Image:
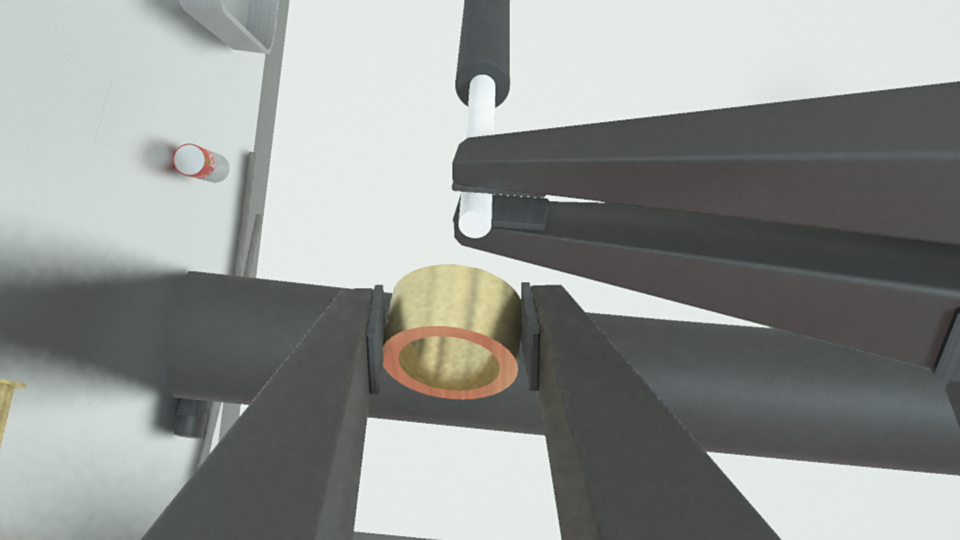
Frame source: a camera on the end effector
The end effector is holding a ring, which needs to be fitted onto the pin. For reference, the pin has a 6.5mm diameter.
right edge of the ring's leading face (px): [522, 310]
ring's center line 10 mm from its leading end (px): [450, 350]
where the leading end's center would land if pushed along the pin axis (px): [463, 222]
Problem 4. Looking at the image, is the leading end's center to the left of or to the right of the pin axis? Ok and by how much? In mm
left, 2.3 mm
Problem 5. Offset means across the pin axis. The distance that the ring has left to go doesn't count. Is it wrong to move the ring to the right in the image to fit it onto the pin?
No
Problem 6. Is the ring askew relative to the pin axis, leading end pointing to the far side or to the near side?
near side
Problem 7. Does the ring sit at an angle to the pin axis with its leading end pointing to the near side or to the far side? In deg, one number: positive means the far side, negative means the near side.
-16.6
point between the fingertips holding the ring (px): [452, 310]
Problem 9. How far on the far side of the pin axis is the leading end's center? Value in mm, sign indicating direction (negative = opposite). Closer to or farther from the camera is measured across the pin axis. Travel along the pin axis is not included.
-0.4
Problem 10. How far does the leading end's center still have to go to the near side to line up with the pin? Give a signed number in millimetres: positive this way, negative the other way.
-0.4
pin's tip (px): [474, 224]
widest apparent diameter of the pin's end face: 32 px
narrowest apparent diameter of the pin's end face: 27 px
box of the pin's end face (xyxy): [458, 210, 490, 237]
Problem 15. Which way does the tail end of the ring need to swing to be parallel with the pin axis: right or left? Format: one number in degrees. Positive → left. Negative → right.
-3.2
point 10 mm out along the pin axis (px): [473, 252]
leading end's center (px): [457, 303]
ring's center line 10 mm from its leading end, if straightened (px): [454, 339]
